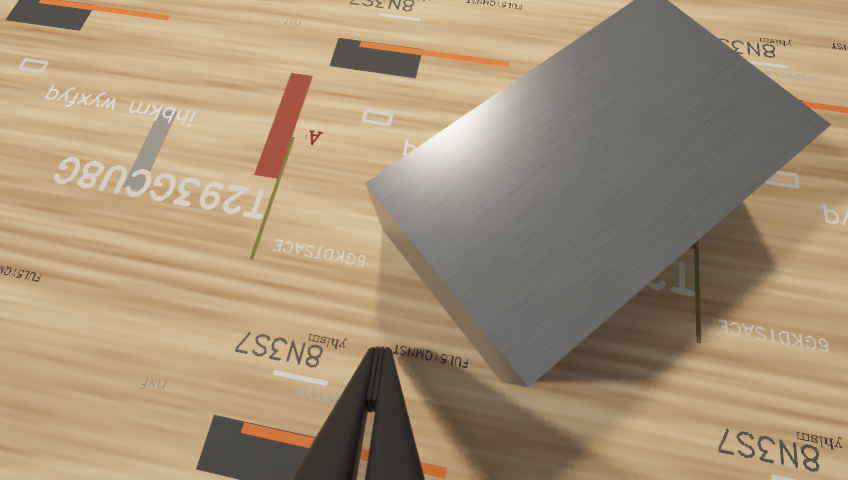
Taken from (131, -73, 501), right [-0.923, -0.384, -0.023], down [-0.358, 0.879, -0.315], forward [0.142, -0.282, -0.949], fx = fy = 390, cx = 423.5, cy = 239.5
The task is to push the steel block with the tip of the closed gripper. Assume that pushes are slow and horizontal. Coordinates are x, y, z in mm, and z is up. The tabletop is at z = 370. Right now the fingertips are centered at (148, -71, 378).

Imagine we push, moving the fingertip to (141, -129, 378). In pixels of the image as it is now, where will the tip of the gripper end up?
(467, 200)

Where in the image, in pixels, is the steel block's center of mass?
(577, 183)

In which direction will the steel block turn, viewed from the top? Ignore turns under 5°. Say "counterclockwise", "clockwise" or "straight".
clockwise

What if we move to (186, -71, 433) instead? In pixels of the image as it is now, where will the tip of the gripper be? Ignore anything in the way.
(154, 257)

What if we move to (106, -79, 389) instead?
(528, 385)

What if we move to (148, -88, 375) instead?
(403, 303)

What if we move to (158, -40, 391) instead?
(284, 454)
